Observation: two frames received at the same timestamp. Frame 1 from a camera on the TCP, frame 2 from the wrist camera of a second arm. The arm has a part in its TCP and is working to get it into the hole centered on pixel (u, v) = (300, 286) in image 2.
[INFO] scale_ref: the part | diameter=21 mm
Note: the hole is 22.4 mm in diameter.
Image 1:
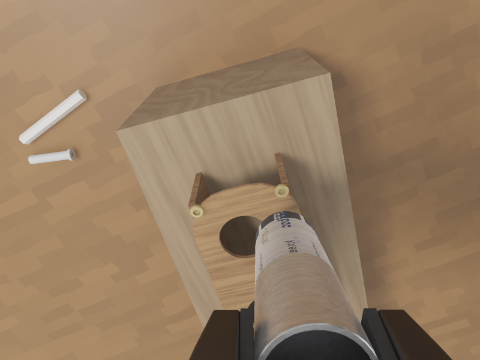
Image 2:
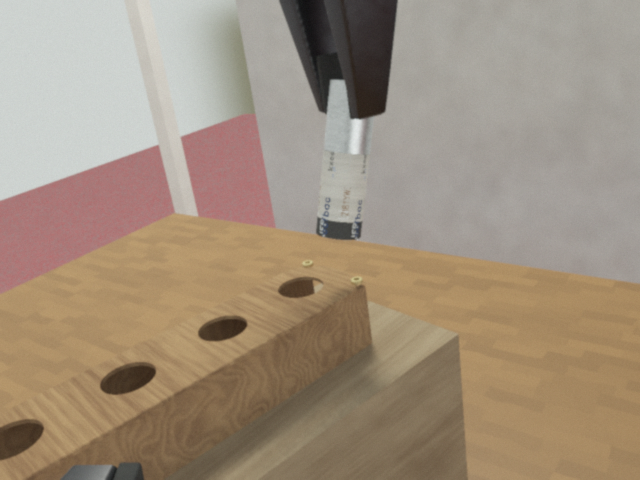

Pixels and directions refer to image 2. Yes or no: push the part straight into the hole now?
No. Tilt the part's tail end 13.8 degrees left and 9.4 degrees towards the camera, pivoting on its leading end. Move the part 21 mm left and 6 mm away from the camera. Then slide it straight in.
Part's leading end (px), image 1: (285, 239)
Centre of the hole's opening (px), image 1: (245, 237)
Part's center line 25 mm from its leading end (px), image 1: (292, 269)
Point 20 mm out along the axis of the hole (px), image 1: (245, 267)
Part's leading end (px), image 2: (338, 235)
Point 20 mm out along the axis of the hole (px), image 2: (294, 249)
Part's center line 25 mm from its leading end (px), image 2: (343, 182)
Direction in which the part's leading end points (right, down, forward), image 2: [-0.09, 0.97, 0.21]
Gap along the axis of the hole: 26 mm
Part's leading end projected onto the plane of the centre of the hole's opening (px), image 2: (345, 285)
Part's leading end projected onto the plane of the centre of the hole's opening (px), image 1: (278, 202)
